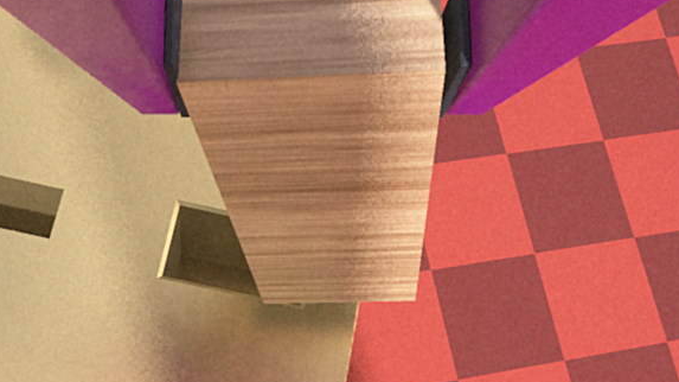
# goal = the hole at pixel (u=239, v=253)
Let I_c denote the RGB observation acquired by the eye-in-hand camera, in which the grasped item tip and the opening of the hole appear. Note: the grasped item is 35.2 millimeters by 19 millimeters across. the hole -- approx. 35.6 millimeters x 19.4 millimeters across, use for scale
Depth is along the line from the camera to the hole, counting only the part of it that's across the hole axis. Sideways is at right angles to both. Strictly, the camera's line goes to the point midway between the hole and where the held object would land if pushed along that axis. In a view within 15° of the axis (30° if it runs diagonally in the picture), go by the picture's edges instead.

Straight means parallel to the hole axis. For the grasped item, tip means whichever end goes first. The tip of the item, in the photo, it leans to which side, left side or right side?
right
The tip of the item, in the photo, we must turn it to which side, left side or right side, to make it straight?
left
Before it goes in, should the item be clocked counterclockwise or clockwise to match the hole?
clockwise
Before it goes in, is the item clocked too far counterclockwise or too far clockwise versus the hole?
counterclockwise
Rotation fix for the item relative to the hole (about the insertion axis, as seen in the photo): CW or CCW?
CW
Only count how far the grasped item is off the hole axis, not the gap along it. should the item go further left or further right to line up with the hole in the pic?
further left
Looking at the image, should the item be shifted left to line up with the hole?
Yes
